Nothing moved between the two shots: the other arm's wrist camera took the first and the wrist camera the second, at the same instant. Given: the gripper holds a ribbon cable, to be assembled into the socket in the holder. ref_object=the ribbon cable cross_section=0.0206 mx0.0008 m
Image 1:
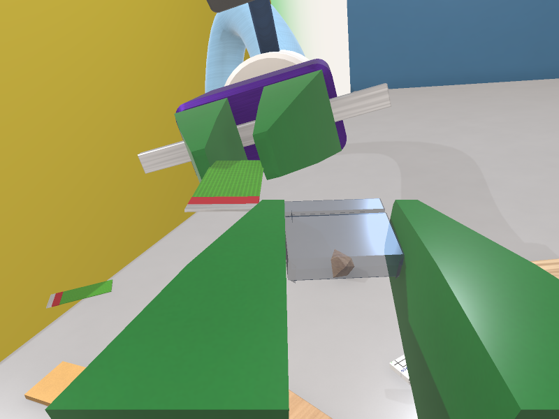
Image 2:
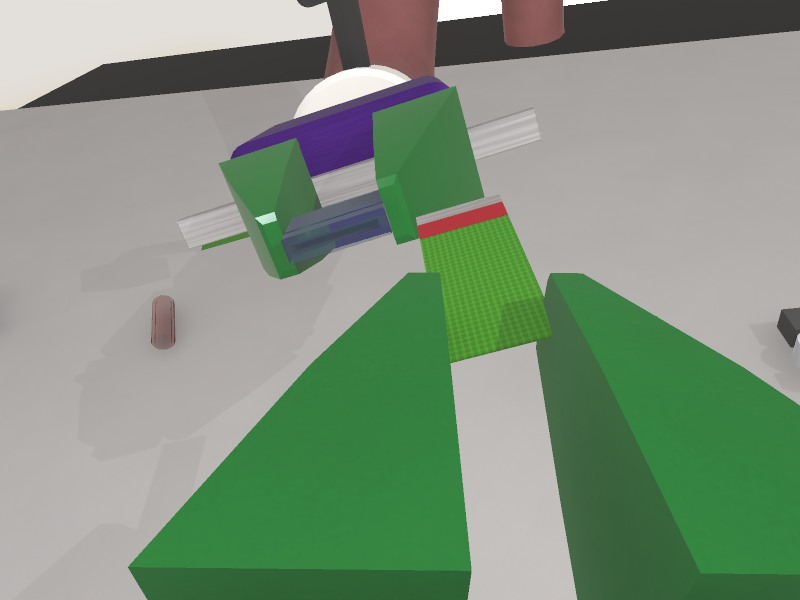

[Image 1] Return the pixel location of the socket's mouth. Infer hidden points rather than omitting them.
(330, 209)
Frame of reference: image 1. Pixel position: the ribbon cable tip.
(221, 210)
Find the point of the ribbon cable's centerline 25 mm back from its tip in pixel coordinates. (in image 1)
(231, 181)
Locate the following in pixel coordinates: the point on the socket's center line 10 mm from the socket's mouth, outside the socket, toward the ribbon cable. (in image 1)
(325, 188)
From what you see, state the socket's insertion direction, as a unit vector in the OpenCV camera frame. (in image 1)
[0.06, 0.60, -0.80]
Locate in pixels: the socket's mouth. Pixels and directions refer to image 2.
(336, 237)
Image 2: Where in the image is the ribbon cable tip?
(457, 206)
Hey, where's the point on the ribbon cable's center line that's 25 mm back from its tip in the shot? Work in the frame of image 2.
(475, 264)
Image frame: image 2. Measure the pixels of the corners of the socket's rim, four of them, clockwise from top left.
(293, 246), (377, 219), (379, 227), (296, 254)
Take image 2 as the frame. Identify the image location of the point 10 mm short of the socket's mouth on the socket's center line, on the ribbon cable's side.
(334, 249)
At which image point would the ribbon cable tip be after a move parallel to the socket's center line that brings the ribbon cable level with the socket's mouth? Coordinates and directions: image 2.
(455, 204)
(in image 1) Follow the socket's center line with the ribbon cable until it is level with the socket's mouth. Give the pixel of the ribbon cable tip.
(220, 216)
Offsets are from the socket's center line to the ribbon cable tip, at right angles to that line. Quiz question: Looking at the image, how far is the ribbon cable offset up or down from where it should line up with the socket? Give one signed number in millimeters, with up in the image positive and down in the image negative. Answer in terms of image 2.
+7.9 mm
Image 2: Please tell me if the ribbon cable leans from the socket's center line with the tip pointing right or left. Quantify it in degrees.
1 degree left
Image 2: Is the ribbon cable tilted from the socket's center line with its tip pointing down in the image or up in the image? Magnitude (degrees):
15 degrees up
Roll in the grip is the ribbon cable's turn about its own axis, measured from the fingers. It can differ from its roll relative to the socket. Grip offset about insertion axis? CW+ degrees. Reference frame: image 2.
-16°
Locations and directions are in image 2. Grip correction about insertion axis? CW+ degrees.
+16°
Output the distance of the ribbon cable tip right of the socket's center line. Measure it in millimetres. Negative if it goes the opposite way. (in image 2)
+29.4
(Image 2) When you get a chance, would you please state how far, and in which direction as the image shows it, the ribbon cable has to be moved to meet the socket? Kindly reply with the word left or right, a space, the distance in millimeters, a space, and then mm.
left 29.4 mm
